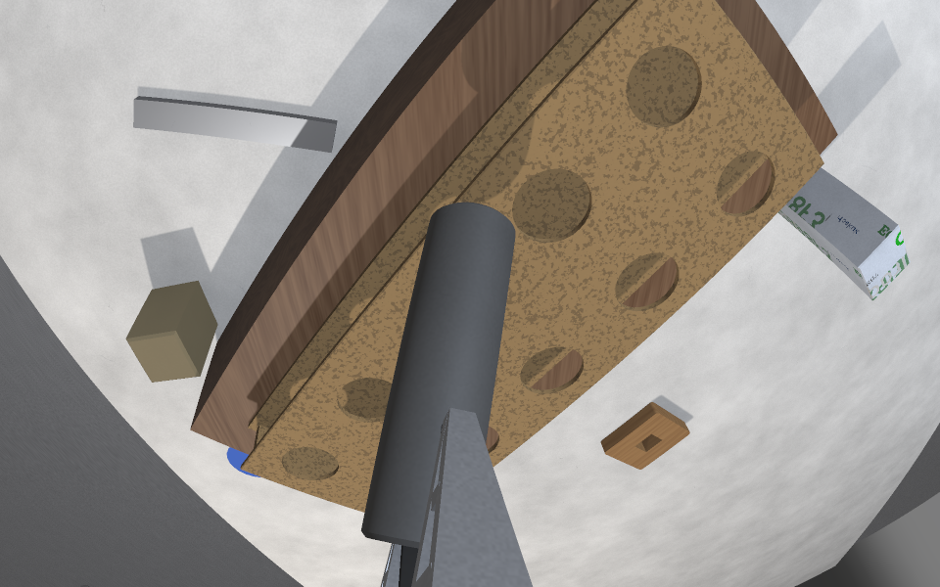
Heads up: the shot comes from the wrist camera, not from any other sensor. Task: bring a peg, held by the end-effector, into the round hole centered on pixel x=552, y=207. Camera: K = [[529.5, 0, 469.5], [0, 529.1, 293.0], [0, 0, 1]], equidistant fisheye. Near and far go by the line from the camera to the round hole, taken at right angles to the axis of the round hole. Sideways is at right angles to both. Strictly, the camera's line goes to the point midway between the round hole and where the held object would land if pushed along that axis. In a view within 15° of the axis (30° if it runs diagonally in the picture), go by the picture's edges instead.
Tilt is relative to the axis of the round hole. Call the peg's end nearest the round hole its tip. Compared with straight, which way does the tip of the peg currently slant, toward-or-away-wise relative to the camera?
Toward the camera
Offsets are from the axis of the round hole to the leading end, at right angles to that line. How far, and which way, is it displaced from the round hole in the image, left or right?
20 mm left
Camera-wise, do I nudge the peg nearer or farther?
farther
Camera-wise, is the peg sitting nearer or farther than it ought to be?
nearer
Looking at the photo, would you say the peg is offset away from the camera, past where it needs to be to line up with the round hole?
No
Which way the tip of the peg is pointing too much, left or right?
It points too much to the right.
